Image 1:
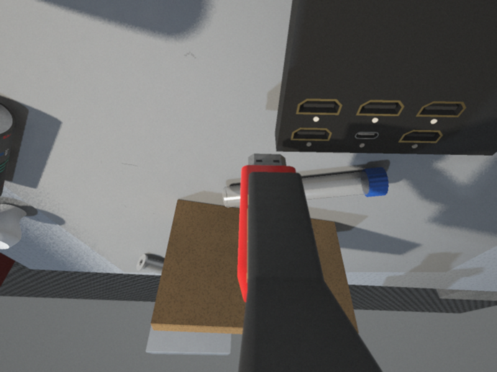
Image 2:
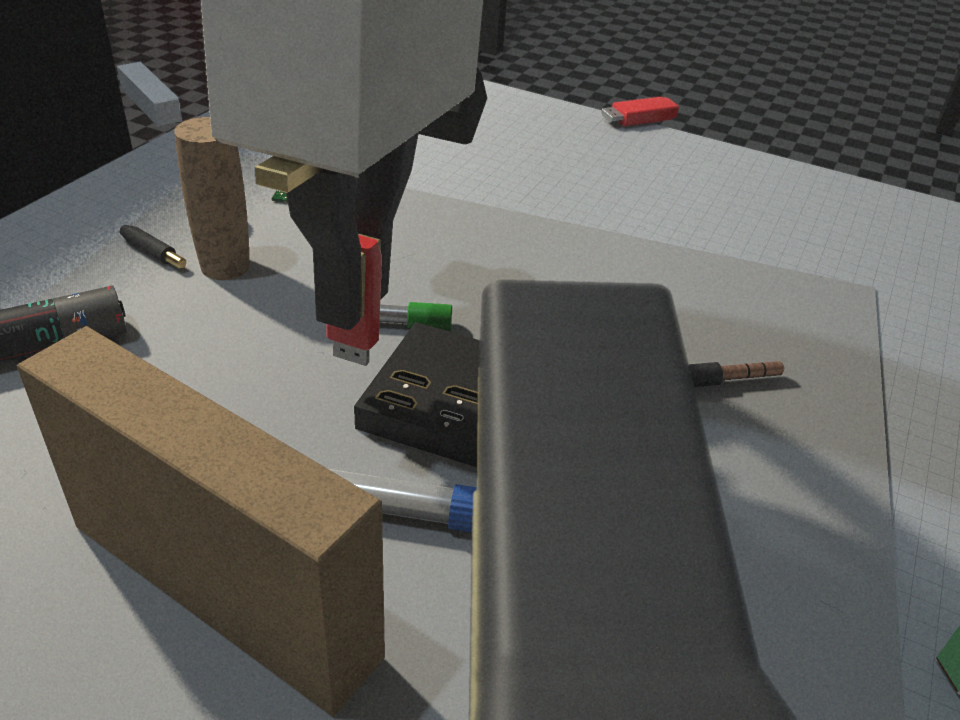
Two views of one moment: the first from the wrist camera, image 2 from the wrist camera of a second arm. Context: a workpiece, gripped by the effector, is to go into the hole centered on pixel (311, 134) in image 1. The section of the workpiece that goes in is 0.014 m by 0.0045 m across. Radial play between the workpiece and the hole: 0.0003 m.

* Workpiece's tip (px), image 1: (266, 157)
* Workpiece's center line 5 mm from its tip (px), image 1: (267, 167)
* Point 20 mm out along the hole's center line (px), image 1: (319, 171)
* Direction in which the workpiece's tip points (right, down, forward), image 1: [0.01, -0.74, 0.67]
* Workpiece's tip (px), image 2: (352, 358)
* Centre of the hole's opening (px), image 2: (397, 398)
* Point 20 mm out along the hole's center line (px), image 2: (397, 359)
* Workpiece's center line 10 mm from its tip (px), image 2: (352, 336)
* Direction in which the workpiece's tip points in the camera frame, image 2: [-0.10, 0.82, 0.56]
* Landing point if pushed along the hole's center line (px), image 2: (353, 385)
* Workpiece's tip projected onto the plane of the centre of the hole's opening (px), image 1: (265, 133)
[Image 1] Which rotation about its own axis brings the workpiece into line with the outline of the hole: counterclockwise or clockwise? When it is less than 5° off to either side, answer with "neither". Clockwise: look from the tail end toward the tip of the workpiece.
neither
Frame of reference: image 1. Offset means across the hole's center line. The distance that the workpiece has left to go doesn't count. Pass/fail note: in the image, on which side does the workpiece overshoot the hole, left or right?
Left
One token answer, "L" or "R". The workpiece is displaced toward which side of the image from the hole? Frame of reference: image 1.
L
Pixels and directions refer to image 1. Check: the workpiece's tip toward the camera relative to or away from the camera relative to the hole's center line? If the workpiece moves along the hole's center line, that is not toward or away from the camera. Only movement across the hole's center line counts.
Toward
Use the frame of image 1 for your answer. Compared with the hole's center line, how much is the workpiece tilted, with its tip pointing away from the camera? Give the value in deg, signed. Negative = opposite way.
6
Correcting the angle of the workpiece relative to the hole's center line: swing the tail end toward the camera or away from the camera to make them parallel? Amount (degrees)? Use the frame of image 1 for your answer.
Away, 6°
